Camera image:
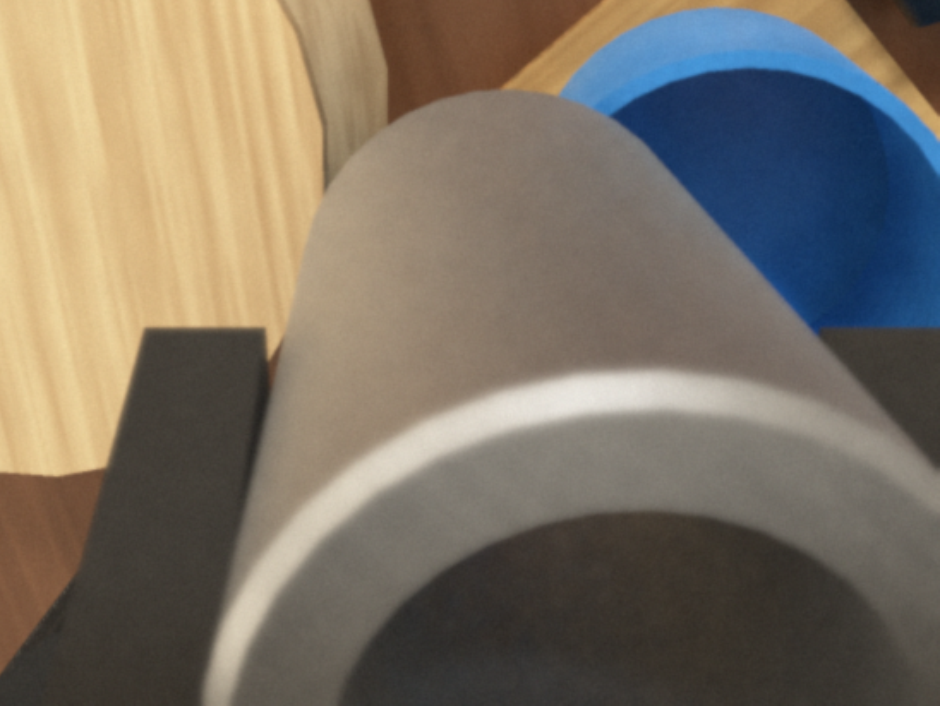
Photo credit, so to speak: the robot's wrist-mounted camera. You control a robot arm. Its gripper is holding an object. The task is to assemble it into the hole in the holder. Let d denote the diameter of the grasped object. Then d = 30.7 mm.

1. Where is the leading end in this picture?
(500, 288)

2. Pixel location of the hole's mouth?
(736, 277)

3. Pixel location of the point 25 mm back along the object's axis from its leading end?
(534, 424)

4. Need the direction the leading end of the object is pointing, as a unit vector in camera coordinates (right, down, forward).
[0.00, -0.33, 0.94]

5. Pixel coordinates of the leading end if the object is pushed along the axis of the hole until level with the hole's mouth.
(504, 272)

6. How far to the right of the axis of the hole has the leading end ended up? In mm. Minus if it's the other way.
-18

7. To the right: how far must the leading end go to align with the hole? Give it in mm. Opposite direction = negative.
18

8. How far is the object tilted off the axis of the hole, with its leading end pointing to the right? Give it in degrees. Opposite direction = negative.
-9.0

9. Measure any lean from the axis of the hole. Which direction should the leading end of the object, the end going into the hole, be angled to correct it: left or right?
right

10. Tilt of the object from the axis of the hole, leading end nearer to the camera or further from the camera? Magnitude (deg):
1.0 degrees nearer

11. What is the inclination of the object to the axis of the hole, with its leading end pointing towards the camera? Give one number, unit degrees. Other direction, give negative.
1.0
